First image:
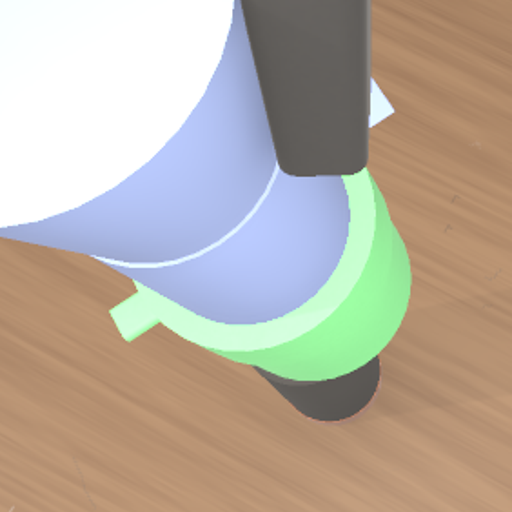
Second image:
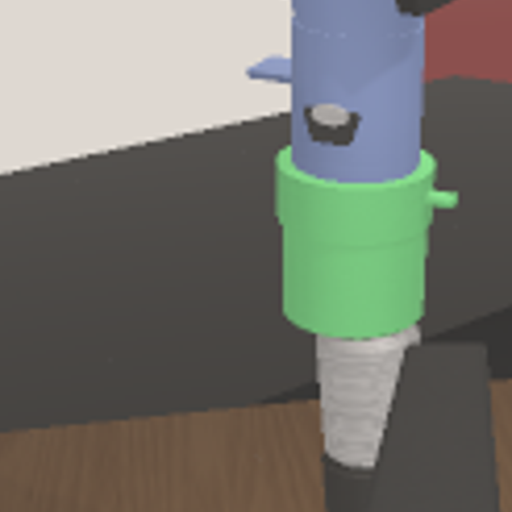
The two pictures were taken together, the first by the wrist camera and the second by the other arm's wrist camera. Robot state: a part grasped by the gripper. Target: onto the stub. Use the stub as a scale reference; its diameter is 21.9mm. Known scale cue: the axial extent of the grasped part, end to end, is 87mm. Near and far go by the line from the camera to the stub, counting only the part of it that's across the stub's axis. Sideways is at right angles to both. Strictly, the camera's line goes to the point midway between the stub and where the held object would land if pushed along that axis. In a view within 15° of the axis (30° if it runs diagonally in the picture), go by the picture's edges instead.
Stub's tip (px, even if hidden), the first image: x=277, y=281
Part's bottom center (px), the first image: x=315, y=283
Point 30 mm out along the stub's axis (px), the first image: x=244, y=226
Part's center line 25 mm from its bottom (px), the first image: x=267, y=239
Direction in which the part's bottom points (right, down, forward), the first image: [0.14, 0.28, 0.95]
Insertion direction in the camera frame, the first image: [-0.01, 0.29, 0.96]
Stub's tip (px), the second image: x=366, y=325
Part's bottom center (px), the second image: x=353, y=307
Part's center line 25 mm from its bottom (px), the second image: x=355, y=197
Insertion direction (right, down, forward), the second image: [0.05, 0.91, 0.41]
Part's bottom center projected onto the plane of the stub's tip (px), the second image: x=353, y=318
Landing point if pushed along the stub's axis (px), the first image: x=317, y=287
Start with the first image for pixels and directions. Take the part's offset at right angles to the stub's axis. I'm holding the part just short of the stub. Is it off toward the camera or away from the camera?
It's off toward the camera.
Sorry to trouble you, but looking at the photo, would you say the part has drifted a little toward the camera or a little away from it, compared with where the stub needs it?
toward
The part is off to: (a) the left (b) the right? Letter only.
b
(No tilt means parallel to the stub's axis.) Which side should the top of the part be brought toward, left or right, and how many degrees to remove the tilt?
Right, 8°
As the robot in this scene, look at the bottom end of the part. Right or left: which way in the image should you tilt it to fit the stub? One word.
left
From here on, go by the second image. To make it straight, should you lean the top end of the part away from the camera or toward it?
away
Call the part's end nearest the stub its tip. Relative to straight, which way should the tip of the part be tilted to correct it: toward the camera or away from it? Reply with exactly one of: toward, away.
toward
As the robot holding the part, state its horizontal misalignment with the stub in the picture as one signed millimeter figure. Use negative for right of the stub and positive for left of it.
+3 mm
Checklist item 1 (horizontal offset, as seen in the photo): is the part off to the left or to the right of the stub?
Left
